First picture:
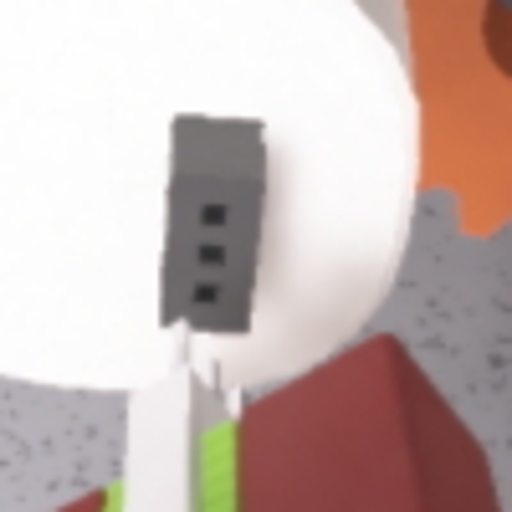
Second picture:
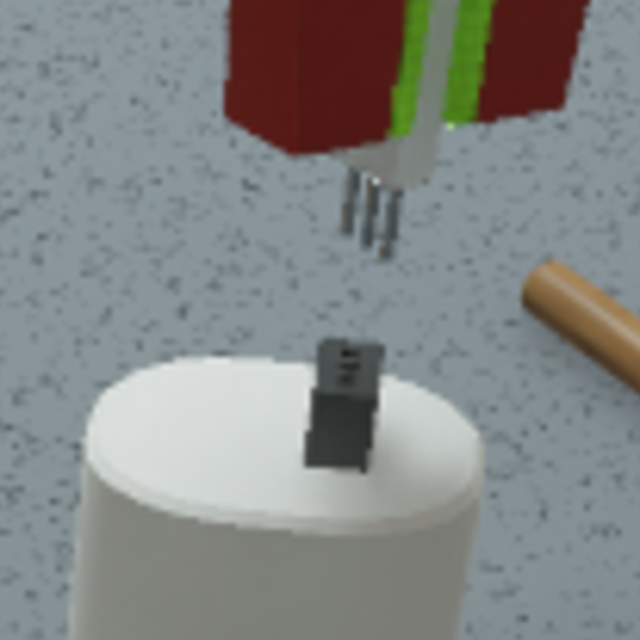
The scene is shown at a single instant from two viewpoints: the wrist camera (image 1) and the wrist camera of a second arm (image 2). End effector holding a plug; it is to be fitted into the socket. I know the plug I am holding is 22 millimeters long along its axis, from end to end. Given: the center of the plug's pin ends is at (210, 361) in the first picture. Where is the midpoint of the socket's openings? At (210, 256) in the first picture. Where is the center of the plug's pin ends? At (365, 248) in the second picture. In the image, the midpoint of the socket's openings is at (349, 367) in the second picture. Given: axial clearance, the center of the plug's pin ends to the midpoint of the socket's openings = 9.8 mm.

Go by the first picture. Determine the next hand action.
Turn the plug 39 degrees clockwise, as seen from its rear end. Then slide it straight in.
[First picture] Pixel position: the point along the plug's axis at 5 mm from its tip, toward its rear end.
(209, 419)
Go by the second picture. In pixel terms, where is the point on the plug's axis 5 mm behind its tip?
(374, 185)
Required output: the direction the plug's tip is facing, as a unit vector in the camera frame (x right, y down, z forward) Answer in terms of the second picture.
[-0.03, 0.81, 0.58]
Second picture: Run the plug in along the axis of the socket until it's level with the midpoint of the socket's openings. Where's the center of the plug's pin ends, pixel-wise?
(349, 367)
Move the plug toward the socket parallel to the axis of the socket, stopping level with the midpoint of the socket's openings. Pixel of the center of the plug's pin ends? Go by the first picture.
(210, 256)
